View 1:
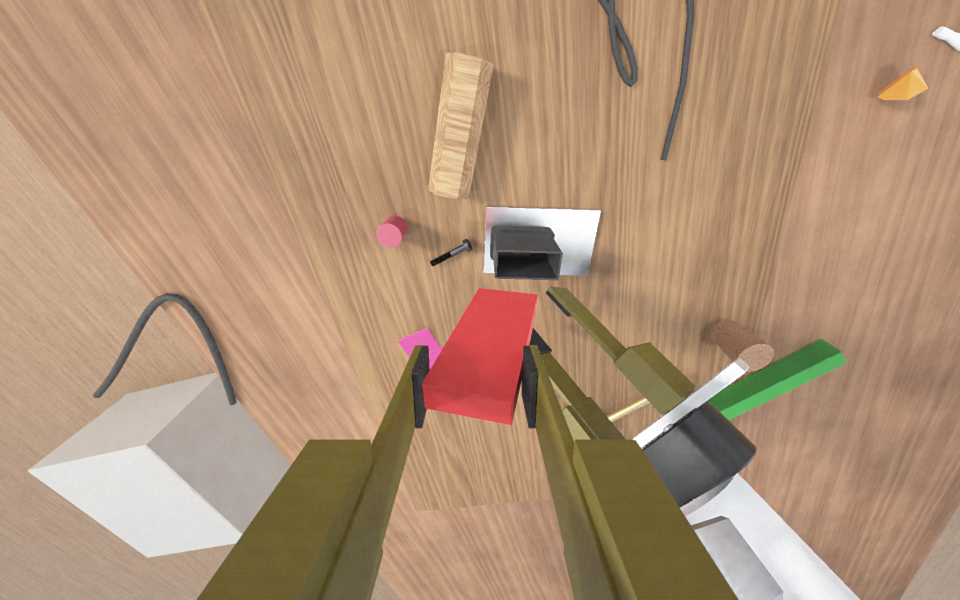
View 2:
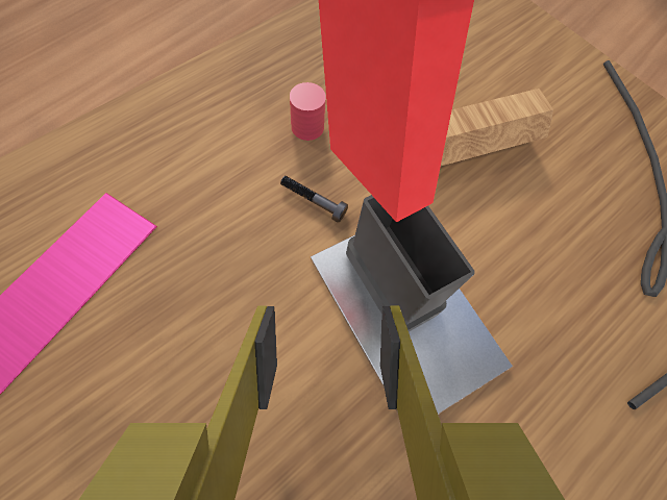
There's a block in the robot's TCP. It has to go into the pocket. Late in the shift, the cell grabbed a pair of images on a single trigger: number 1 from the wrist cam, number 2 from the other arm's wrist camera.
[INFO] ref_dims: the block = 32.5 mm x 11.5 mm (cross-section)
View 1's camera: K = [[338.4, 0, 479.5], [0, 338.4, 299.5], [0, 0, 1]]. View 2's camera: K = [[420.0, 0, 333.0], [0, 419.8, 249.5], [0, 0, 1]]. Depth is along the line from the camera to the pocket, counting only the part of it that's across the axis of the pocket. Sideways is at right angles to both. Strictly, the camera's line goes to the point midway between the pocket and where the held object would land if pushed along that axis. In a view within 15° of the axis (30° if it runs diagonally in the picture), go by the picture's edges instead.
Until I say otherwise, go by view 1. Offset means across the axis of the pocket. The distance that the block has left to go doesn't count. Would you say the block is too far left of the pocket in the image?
Yes
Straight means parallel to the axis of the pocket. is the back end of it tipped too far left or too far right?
left
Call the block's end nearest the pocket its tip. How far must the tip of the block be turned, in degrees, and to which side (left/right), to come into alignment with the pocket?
13 degrees, left
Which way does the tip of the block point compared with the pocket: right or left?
Right
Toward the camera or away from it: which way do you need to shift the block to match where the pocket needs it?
Toward
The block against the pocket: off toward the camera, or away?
away
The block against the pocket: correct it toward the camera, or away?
toward the camera
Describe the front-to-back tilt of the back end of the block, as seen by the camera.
Leaning toward the camera
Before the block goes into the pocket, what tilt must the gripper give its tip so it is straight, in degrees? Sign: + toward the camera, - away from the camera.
+4°
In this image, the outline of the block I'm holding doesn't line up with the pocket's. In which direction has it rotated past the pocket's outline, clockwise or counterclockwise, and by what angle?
Counterclockwise, 2°.
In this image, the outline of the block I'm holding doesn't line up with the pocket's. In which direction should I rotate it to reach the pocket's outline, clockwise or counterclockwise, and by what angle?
Clockwise, 2°.
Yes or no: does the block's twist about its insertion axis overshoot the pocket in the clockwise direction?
No
